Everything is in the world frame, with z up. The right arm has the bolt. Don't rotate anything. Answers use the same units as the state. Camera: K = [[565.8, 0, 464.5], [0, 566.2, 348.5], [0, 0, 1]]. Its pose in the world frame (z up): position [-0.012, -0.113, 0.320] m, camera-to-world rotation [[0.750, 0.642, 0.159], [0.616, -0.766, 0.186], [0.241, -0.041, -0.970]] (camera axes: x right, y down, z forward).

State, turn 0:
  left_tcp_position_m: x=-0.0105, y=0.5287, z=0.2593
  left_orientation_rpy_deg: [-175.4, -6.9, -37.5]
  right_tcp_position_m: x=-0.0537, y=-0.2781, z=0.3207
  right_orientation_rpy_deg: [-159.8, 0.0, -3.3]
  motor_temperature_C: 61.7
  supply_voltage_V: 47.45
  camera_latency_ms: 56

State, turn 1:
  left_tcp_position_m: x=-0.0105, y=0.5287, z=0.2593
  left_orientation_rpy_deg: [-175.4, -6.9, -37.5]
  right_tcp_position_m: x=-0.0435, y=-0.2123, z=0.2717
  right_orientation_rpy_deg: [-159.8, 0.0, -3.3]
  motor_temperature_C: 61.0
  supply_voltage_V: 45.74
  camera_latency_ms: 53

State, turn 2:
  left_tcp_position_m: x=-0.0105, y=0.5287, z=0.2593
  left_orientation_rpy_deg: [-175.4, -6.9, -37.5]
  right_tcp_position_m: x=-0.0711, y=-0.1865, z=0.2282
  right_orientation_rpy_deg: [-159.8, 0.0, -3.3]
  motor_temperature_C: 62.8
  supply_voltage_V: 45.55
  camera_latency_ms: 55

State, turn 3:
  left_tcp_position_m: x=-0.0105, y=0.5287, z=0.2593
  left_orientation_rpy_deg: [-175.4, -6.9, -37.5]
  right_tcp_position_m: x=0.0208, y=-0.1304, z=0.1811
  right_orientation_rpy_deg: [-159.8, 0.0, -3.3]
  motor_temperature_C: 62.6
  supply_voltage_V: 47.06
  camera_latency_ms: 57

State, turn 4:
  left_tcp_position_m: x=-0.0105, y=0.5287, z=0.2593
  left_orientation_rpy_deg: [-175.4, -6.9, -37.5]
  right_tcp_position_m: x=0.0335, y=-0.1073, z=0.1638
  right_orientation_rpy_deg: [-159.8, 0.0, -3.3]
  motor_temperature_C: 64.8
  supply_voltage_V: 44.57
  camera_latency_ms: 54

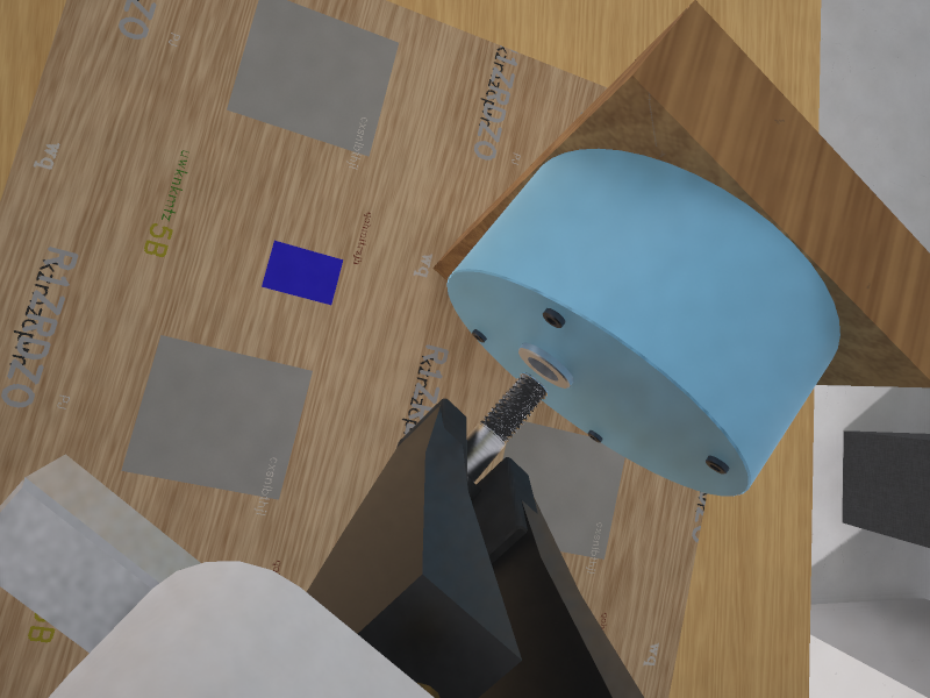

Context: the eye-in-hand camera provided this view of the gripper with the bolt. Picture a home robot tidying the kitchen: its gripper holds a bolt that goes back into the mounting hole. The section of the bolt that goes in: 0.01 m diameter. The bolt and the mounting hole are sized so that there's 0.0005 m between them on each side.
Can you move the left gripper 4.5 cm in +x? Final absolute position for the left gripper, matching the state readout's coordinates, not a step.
x=0.0345, y=0.5287, z=0.2593
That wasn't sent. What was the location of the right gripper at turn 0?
x=-0.0537, y=-0.2781, z=0.3207
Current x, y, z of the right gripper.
x=0.0335, y=-0.1073, z=0.1638
